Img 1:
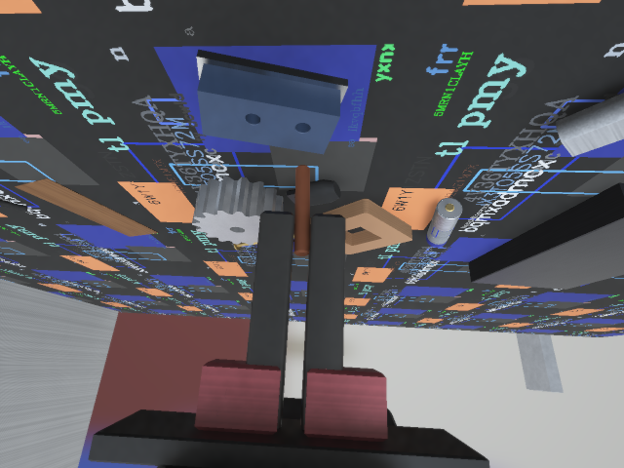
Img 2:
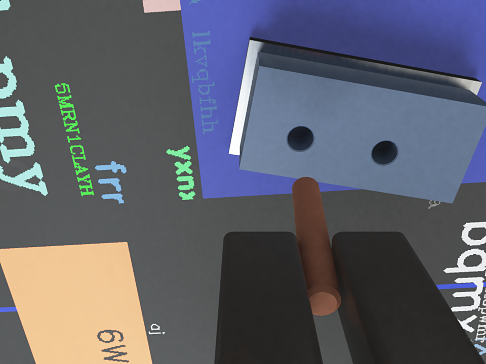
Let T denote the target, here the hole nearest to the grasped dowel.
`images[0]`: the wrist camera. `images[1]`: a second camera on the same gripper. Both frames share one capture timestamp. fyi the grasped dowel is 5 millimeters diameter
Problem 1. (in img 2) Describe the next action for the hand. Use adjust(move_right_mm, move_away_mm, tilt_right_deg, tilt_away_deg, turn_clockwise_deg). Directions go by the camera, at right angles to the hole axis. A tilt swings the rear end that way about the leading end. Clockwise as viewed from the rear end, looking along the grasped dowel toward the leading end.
adjust(1.4, -1.6, 2, 0, 0)
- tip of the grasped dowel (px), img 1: x=302, y=167
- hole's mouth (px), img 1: x=302, y=128
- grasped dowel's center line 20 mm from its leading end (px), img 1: x=302, y=220
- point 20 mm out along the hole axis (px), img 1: x=299, y=174
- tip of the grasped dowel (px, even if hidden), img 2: x=305, y=187
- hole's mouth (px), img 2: x=300, y=138
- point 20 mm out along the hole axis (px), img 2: x=312, y=181
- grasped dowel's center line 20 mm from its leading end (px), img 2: x=314, y=250
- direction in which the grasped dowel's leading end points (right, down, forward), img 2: [0.04, -0.47, 0.88]
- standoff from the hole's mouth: 18.5 mm
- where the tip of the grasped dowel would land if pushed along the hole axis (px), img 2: x=295, y=147
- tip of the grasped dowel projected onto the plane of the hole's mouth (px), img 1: x=305, y=124

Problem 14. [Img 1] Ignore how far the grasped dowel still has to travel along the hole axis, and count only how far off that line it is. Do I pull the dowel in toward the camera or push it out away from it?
Push it out away from the camera, 1.9 mm.

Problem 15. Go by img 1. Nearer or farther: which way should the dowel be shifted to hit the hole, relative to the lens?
Farther

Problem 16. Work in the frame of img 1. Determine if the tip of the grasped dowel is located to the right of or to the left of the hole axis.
right

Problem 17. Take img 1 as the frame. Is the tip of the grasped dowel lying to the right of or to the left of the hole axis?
right

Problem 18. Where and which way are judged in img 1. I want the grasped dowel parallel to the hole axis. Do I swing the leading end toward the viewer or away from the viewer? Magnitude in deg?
0°
